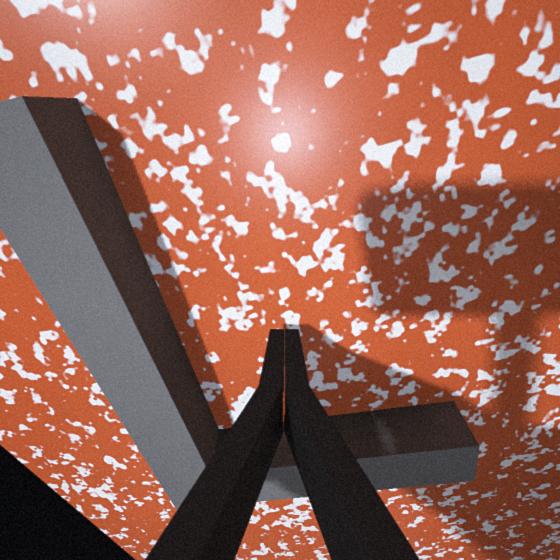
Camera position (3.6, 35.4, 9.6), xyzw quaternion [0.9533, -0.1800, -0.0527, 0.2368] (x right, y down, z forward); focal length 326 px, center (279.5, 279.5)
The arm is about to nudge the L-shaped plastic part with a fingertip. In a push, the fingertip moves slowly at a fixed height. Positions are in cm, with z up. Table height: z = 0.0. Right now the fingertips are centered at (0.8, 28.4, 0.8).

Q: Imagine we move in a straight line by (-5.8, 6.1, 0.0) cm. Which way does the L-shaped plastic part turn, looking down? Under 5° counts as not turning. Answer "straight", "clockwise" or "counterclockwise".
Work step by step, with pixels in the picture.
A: The push goes from (284, 351) to (28, 257).
In the picture, it goes mostly left.
The center of mass is at (227, 398). Projected to the push's height, it's at (228, 394).
The push's line passes above the center of mass.
Pushing left, above the center of mass, turns it counterclockwise.
Answer: counterclockwise

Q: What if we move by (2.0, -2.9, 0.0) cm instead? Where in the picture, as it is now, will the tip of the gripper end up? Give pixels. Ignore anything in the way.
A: (362, 393)

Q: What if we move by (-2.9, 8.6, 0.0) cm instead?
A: (46, 129)
